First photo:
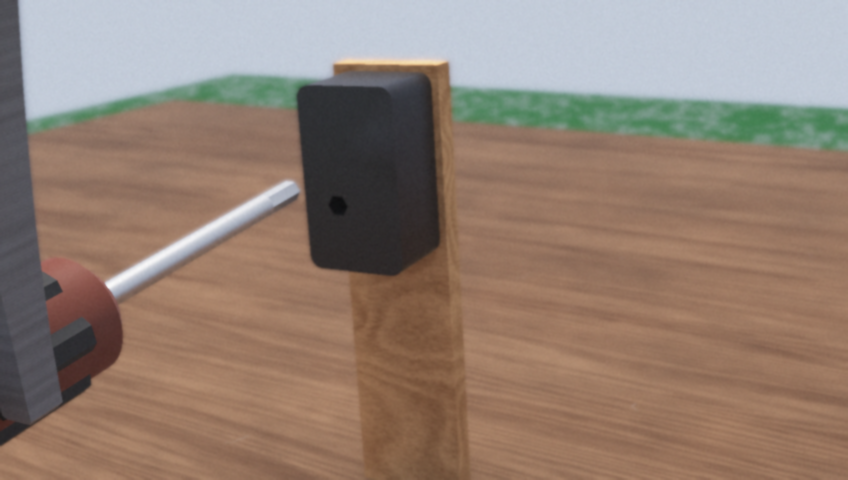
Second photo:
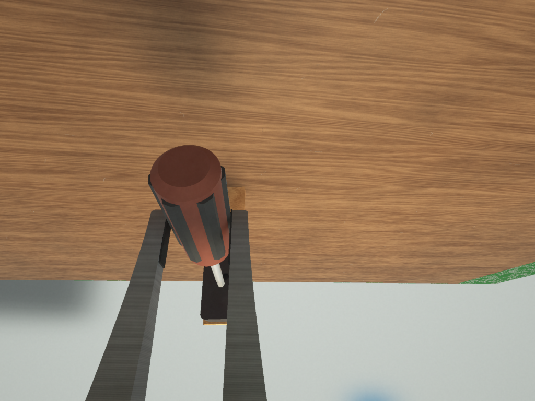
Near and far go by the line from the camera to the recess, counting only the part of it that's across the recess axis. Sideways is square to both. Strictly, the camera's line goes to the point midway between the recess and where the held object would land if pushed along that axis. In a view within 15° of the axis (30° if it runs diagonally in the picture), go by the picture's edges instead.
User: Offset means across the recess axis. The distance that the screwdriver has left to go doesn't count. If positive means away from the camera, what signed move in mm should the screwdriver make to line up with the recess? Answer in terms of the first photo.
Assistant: +4 mm

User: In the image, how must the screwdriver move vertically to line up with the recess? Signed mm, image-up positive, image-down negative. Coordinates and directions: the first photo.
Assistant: -8 mm

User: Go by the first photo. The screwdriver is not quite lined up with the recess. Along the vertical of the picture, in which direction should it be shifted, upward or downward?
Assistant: Downward

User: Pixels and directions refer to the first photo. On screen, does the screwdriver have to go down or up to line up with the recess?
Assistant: Down

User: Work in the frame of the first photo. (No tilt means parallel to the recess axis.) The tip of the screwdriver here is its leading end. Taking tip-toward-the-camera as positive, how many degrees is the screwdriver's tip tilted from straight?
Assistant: 5 degrees

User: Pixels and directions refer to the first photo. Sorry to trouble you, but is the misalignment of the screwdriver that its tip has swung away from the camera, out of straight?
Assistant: No

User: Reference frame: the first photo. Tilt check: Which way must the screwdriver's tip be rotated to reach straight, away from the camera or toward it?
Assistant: The tip must be rotated 5° away from the camera.

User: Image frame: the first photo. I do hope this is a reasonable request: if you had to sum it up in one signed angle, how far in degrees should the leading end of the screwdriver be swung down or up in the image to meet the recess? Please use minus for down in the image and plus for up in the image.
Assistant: -3°
